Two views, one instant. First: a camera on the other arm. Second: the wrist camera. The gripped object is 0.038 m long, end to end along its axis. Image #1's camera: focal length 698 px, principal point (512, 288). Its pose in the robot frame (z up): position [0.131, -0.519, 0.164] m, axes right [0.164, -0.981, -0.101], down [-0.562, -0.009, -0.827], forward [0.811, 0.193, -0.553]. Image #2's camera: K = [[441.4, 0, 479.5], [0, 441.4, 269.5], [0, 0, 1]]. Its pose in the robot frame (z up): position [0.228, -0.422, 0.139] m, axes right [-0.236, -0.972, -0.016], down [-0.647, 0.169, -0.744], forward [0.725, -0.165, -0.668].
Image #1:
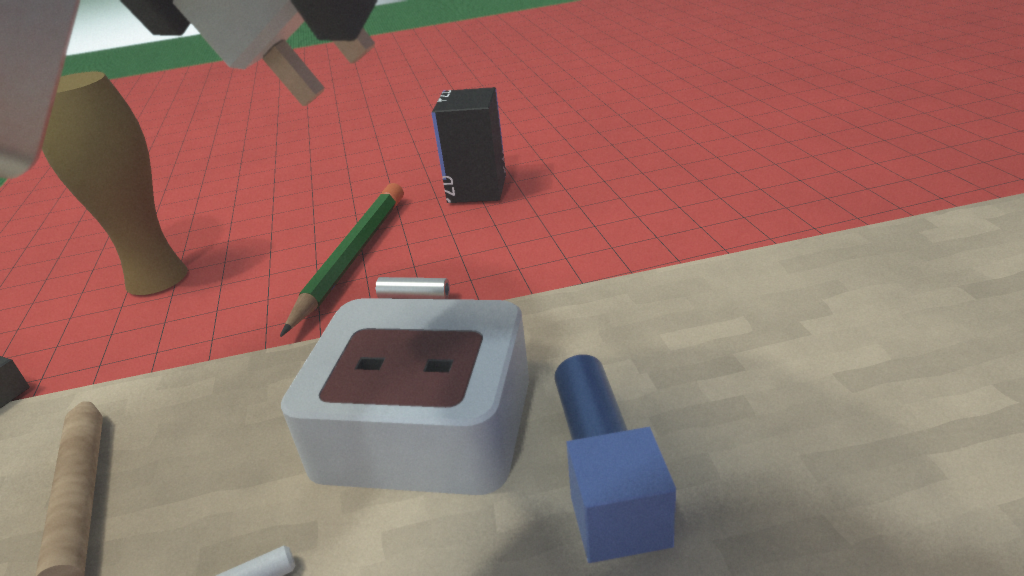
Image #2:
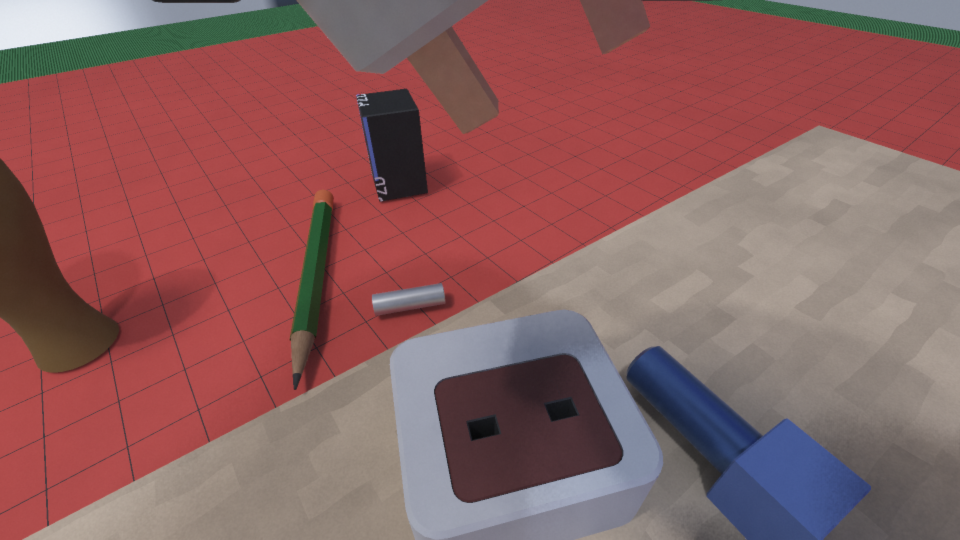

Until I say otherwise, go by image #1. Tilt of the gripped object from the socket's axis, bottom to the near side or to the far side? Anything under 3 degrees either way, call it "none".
near side
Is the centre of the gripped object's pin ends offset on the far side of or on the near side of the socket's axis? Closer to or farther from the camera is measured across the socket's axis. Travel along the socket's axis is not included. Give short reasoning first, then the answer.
Image #1: bottom at (338, 77), socket at (403, 364)
Image #2: bottom at (548, 81), socket at (523, 418)
Let g be the gap along the axis, d the offset away from image #1's camera, and s the offset to the right in image #1
s ≈ 1.1 mm
In image #1 it looks 70.2 mm out along the axis: 0.79 g + 0.62 d = 70.2
In image #2 it looks -1.0 mm across the axis (right is positive): -0.74 d + 0.67 s = -1.0
Solving: g = 87.0 mm, d = 2.3 mm
Answer: far side
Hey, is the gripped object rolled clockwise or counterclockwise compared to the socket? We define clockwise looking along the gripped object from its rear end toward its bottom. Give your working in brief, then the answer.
Across its bottom, its midline runs from (308, 104) to (372, 48)
Matched to the socket, that would run from (300, 110) to (379, 42)
So it's rolled about 16° clockwise
Answer: clockwise
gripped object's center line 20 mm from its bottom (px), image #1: (279, 5)
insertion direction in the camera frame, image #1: [0.10, 0.83, 0.55]
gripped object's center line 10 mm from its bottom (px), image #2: (513, 16)
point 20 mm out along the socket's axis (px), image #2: (527, 374)
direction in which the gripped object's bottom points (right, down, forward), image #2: [0.54, 0.57, 0.62]
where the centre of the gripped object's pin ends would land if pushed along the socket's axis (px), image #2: (520, 409)
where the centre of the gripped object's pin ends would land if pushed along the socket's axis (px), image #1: (406, 359)
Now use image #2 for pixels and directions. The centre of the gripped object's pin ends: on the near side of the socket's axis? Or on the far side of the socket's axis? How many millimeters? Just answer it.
far side, 2.3 mm
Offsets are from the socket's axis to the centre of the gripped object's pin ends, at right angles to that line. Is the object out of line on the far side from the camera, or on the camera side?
On the far side from the camera, 2.3 mm.
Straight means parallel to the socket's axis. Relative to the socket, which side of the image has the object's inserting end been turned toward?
Right
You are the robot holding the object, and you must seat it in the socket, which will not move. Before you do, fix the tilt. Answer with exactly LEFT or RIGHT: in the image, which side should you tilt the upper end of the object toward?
RIGHT
